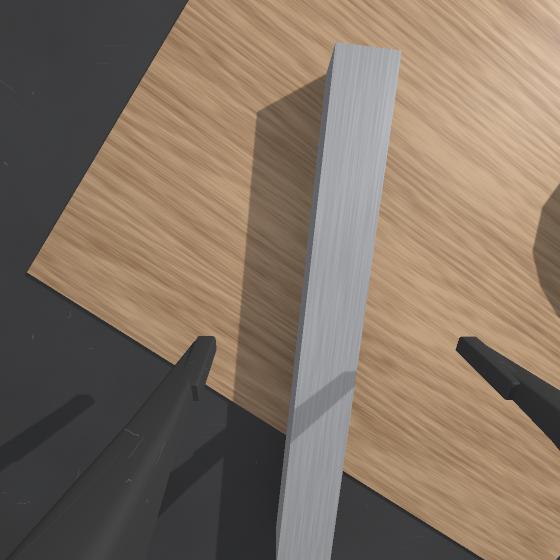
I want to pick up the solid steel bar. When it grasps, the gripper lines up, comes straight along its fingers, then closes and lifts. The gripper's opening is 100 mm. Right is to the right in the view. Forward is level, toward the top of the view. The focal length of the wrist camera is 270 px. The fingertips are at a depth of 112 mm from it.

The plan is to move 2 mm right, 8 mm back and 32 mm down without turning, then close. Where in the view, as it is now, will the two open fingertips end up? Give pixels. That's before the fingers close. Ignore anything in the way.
(234, 335) and (419, 335)

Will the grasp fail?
No
